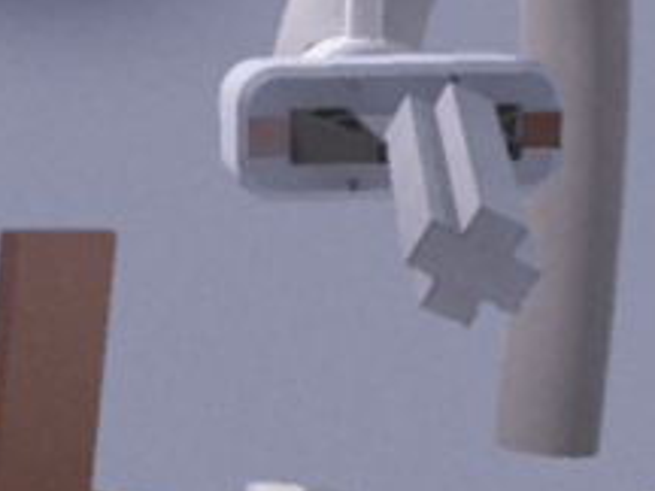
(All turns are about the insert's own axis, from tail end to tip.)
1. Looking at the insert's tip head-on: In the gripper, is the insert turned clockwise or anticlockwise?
clockwise

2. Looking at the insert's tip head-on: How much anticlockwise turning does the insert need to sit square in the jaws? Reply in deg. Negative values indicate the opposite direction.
26

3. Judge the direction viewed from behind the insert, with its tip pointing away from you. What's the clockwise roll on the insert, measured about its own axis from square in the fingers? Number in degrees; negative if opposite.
-26

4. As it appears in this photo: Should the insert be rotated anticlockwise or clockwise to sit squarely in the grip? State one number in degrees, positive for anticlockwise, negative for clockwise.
26
